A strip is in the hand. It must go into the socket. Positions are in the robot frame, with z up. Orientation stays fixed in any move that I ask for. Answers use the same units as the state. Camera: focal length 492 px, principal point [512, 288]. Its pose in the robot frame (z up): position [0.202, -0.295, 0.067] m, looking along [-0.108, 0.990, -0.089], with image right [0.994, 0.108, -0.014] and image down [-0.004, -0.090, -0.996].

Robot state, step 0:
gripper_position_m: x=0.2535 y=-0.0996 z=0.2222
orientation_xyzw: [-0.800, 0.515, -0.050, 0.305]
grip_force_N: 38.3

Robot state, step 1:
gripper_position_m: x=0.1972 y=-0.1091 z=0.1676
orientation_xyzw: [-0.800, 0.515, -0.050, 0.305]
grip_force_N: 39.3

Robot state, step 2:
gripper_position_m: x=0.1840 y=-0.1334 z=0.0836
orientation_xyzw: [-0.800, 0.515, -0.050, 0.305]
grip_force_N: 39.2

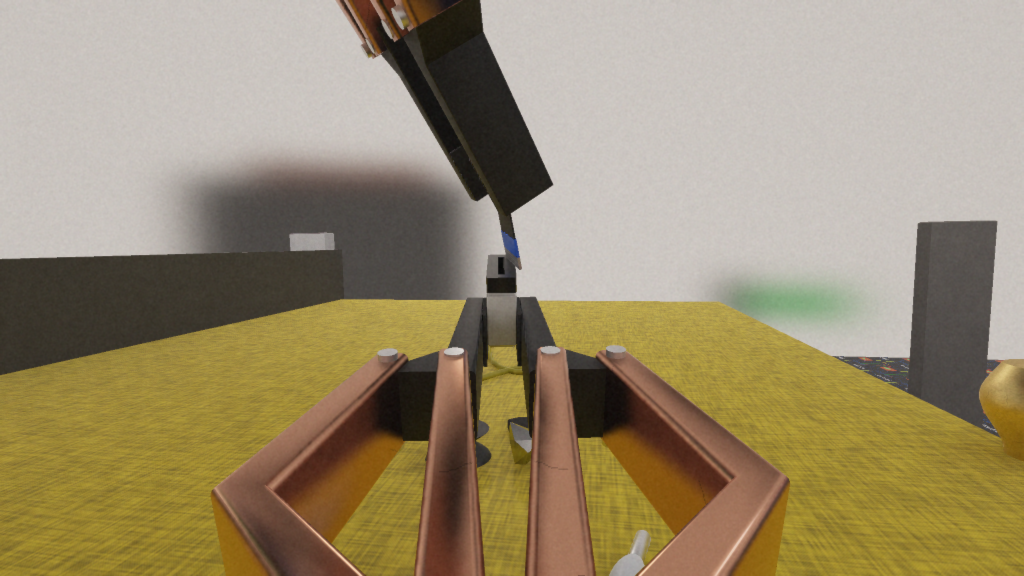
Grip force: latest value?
39.2 N

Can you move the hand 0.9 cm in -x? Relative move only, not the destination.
x=-0.0090 y=0.0000 z=0.0000
